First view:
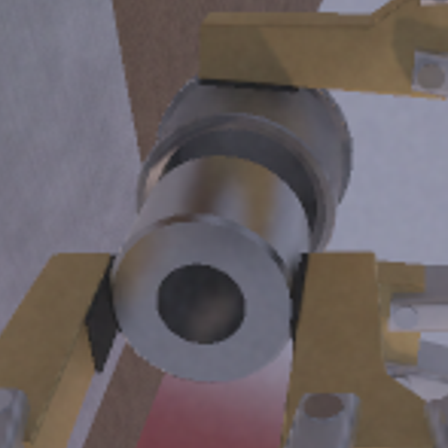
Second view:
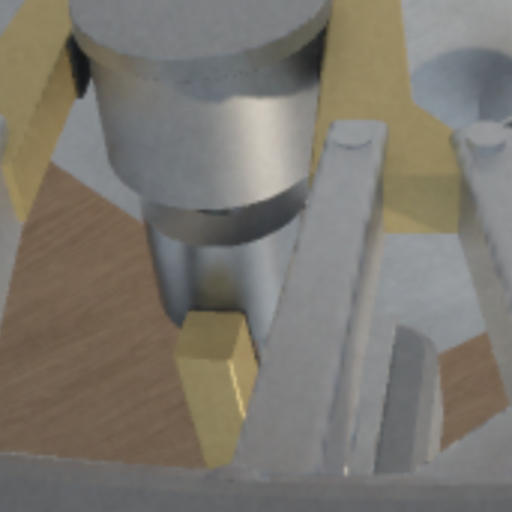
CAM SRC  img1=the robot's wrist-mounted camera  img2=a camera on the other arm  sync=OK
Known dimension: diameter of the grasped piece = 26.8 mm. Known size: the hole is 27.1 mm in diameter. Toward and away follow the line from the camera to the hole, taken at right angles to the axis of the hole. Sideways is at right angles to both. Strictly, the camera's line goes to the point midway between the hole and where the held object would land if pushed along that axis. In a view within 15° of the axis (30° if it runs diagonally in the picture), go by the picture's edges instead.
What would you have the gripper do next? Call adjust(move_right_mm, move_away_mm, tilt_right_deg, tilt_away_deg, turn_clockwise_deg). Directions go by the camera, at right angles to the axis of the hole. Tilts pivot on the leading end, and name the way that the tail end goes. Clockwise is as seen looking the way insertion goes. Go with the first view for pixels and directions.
adjust(0.0, 0.0, 0, 0, 0)

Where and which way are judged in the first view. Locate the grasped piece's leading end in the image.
[224, 236]

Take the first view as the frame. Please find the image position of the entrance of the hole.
[233, 209]

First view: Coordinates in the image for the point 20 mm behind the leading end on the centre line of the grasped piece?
[203, 297]

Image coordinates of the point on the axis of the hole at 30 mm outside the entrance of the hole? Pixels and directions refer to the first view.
[203, 298]

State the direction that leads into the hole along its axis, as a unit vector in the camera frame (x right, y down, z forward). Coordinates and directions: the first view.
[-0.02, -0.43, 0.90]

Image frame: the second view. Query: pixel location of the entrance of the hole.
[216, 138]

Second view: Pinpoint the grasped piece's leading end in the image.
[223, 188]

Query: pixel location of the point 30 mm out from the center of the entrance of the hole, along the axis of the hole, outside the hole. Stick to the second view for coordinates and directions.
[236, 278]

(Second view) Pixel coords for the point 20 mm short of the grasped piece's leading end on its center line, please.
[235, 278]

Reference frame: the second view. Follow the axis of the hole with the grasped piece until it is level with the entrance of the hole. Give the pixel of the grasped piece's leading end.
[216, 137]

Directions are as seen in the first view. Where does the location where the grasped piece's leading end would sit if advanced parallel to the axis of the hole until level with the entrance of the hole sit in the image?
[233, 209]

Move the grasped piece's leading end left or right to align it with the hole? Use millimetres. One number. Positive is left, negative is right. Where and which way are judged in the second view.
0.0
